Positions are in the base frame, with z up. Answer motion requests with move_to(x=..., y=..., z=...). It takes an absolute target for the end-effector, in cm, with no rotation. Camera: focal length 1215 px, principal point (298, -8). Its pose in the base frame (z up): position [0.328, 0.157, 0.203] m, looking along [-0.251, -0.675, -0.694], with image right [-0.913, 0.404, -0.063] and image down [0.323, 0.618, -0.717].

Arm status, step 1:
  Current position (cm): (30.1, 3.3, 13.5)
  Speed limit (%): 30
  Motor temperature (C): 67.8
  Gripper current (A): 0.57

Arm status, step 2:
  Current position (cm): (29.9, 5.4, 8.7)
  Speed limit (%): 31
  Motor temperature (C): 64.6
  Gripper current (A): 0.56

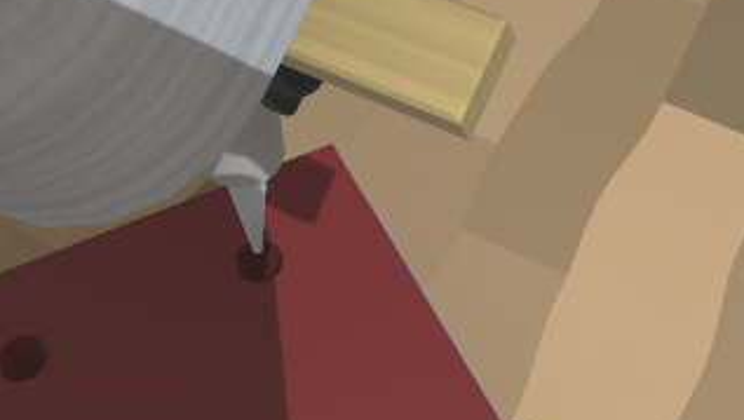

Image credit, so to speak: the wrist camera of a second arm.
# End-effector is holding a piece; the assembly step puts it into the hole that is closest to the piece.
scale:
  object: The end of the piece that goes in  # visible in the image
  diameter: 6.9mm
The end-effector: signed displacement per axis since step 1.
(-0.2, 2.1, -4.8)
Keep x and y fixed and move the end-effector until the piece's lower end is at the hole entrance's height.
move_to(x=29.9, y=5.4, z=8.7)
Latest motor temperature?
64.6 C
